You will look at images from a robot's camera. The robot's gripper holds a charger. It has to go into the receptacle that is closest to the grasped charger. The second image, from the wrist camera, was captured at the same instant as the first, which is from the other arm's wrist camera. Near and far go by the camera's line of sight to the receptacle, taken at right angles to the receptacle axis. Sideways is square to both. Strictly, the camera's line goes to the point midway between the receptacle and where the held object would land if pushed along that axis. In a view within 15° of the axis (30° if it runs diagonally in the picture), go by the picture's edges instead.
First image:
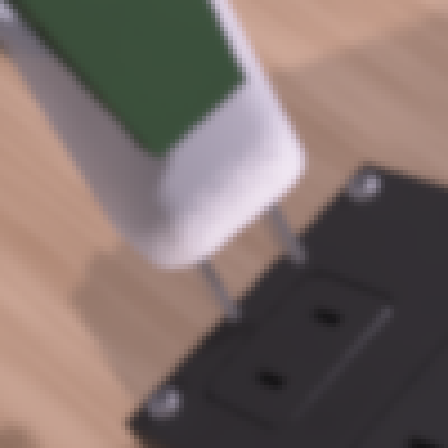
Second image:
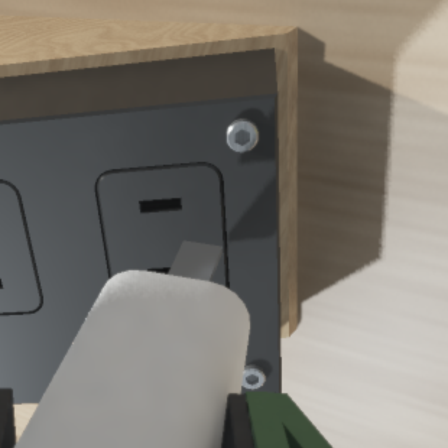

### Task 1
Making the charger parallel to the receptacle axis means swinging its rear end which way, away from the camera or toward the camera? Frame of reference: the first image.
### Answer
Away

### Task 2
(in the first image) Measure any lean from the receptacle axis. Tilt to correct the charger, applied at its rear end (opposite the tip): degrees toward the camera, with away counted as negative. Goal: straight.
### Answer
-8.9°

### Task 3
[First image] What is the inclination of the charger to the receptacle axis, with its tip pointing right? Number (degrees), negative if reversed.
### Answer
-4.2

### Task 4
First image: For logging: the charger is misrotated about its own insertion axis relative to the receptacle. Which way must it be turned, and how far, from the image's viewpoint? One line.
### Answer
counterclockwise 8.7 degrees

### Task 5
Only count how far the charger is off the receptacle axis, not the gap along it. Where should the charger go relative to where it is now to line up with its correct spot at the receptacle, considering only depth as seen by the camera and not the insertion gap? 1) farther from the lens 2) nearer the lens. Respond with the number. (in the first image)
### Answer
2

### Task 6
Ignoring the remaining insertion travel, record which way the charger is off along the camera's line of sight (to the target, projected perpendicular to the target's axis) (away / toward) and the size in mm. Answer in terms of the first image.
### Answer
Away, 7.0 mm
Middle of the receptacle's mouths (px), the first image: [296, 347]
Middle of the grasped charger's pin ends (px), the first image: [258, 281]
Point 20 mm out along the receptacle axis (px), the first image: [228, 251]
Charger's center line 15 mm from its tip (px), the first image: [219, 212]
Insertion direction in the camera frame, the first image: [0.38, 0.71, 0.59]
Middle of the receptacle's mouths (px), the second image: [164, 240]
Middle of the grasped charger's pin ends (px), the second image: [200, 280]
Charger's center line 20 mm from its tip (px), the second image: [171, 351]
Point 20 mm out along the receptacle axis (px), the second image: [154, 301]
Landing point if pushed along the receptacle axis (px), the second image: [202, 255]
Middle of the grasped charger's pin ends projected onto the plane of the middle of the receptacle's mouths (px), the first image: [286, 319]

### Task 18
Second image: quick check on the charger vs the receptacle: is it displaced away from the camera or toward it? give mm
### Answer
away from the camera, 2.1 mm

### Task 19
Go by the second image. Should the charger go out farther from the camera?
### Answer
No
